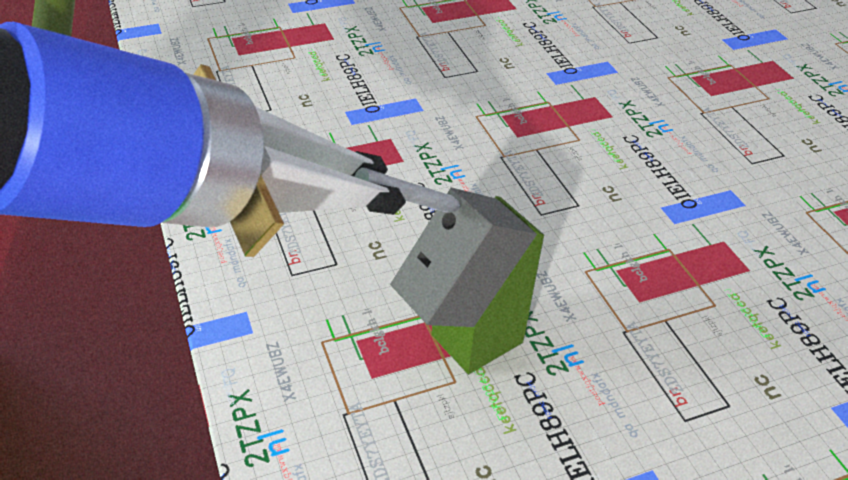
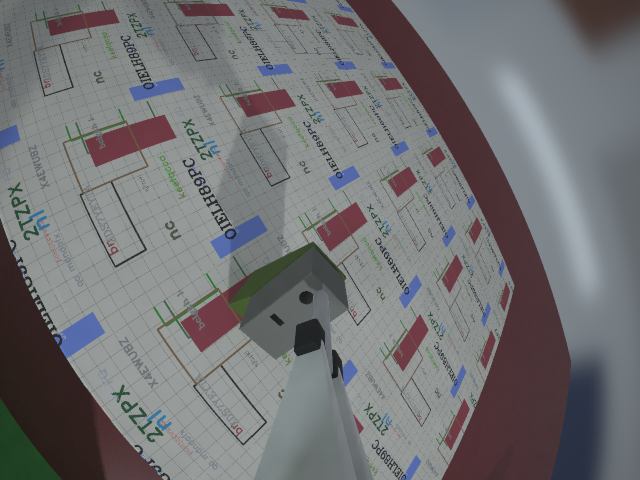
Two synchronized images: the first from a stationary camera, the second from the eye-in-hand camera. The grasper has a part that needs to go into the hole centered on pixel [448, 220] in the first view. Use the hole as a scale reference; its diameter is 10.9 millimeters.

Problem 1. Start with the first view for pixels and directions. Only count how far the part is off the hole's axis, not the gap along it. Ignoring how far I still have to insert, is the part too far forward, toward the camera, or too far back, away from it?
It's too far forward.

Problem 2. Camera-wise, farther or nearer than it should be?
Nearer

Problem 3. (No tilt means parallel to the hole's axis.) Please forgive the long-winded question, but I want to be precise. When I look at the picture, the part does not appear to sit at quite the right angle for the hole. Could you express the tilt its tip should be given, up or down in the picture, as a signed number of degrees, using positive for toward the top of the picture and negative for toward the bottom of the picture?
+3°

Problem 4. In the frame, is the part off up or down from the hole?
up

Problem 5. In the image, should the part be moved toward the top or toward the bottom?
Bottom
